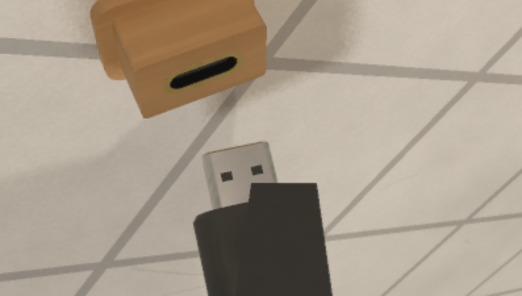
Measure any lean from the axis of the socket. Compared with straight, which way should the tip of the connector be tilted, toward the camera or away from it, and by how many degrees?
Away from the camera, 16°
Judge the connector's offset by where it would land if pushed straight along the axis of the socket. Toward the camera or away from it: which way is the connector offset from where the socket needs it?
Away
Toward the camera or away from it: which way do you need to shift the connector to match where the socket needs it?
Toward
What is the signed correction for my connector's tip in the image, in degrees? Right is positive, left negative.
-14°
